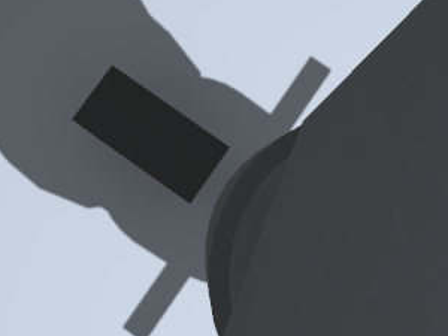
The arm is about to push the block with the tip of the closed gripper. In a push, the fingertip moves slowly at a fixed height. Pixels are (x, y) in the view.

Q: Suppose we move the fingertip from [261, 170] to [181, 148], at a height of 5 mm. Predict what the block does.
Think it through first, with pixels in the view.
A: In the view, it goes mostly left.
The center of mass is at [153, 137].
The push's line passes through the center of mass.
Pushing left, through the center of mass, slides it with almost no turn.
Answer: It slides along with almost no turn.
